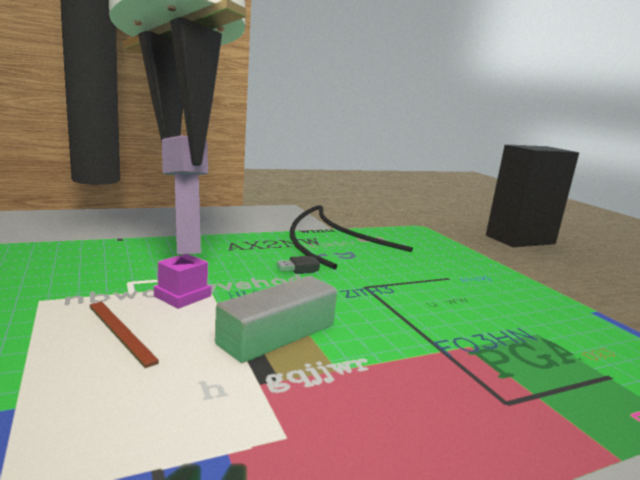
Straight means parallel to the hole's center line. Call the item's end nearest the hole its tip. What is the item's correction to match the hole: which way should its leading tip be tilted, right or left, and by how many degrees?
Left, 2 degrees

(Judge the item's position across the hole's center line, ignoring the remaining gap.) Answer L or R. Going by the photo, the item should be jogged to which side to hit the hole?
L

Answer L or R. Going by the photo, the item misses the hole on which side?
R

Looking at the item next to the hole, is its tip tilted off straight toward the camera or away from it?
Its tip is tilted off toward the camera.
